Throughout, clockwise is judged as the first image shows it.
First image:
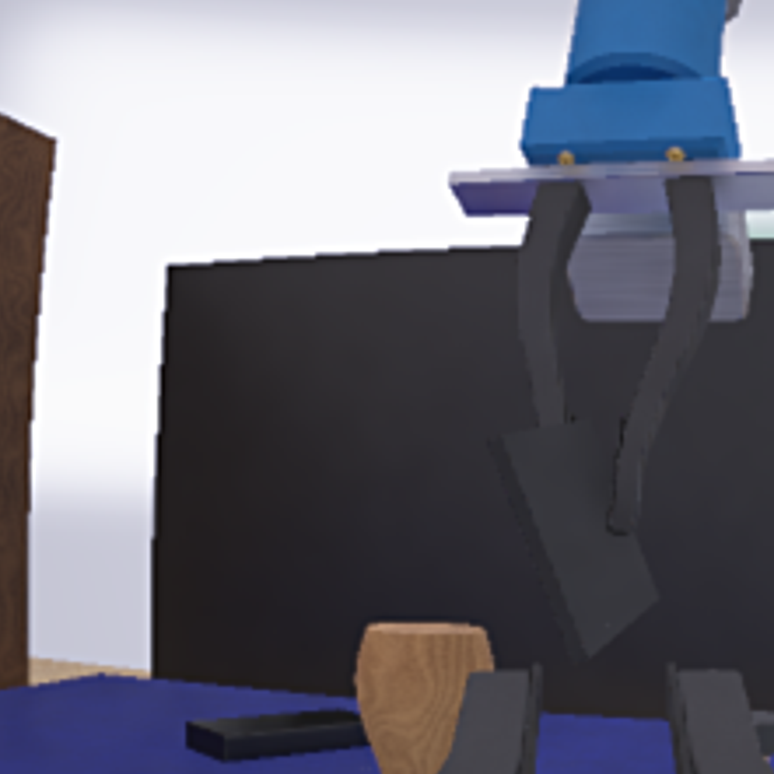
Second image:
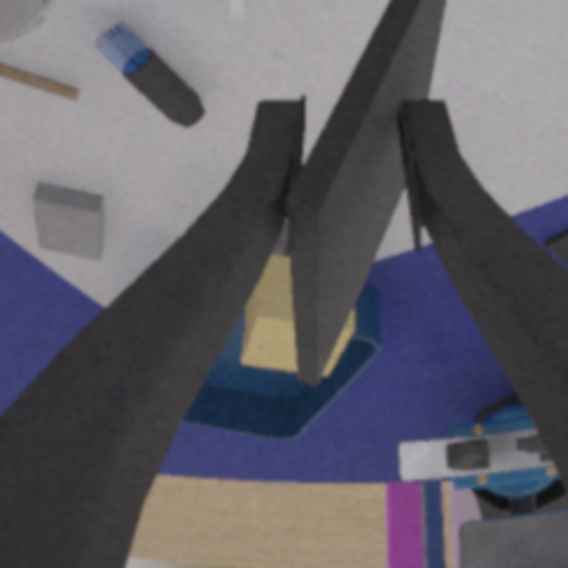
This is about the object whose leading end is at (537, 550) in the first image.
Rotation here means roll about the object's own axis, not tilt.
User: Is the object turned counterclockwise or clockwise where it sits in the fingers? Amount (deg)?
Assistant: Counterclockwise, 22°

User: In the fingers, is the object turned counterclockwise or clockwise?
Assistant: Counterclockwise
